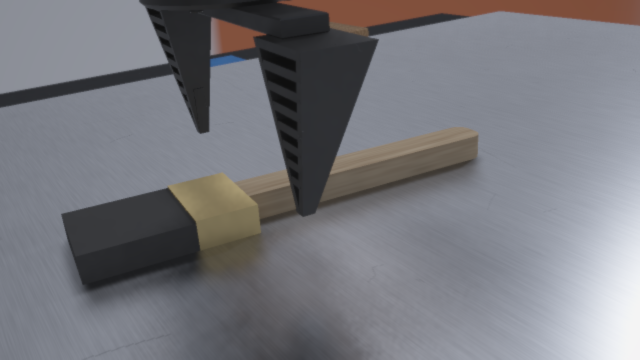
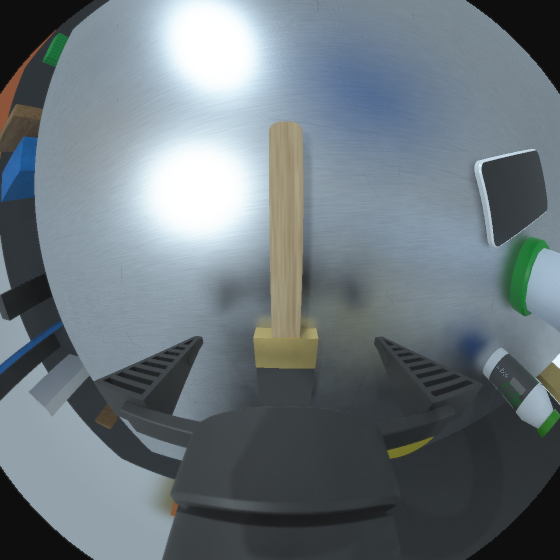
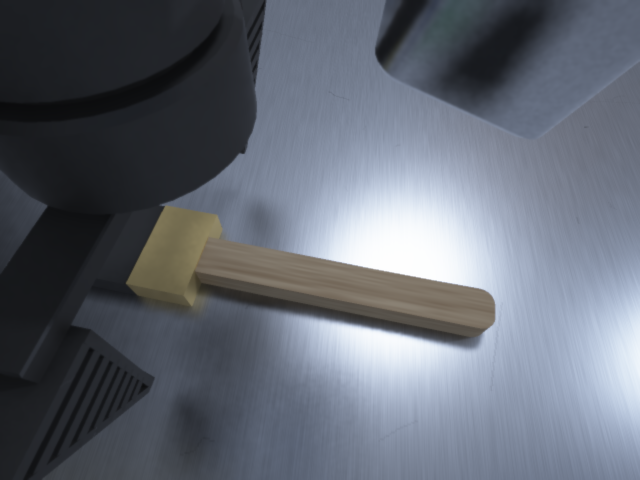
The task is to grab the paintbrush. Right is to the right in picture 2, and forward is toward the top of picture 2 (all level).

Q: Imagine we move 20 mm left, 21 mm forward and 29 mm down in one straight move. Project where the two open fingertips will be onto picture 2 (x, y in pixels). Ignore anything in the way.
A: (187, 290) and (338, 291)

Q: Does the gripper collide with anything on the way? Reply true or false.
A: true

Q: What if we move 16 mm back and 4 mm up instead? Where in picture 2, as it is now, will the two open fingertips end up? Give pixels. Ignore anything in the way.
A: (205, 363) and (370, 364)

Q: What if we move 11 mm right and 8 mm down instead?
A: (223, 334) and (385, 332)

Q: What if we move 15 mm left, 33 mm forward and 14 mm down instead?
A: (182, 282) and (353, 282)

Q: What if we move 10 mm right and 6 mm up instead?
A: (214, 346) and (391, 344)

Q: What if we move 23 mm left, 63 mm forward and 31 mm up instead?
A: (116, 252) and (375, 244)
